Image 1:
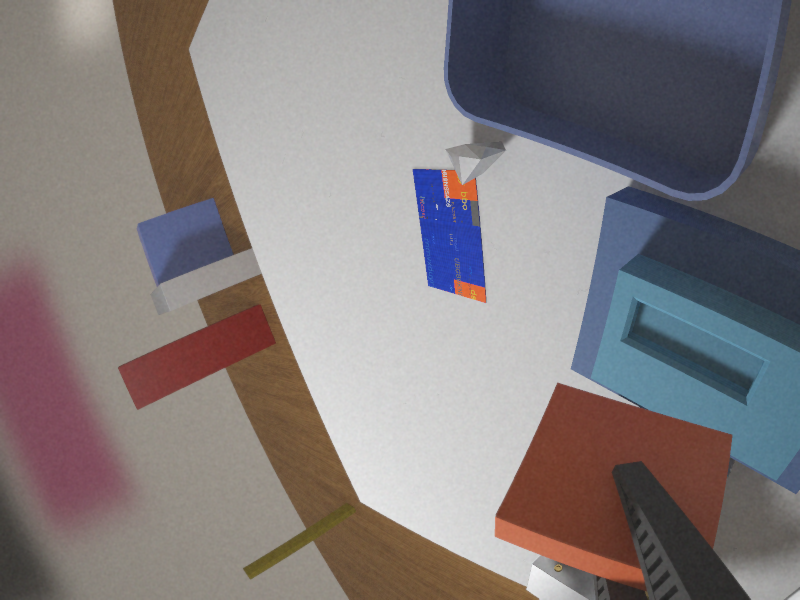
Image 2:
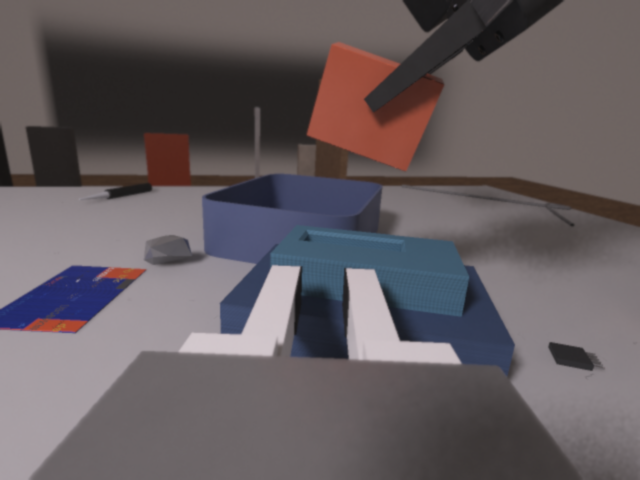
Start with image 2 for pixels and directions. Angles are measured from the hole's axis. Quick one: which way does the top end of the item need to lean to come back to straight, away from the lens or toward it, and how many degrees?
Away from the lens, 14°
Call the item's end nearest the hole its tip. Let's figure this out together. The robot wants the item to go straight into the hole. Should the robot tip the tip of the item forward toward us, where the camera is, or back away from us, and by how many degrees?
Forward toward us, 14 degrees.
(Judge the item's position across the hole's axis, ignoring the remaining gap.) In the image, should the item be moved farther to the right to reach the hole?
Yes
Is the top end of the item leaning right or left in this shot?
Right.
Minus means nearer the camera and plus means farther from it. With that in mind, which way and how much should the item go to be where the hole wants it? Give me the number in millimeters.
-1 mm
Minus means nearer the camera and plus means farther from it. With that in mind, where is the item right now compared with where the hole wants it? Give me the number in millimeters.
+1 mm
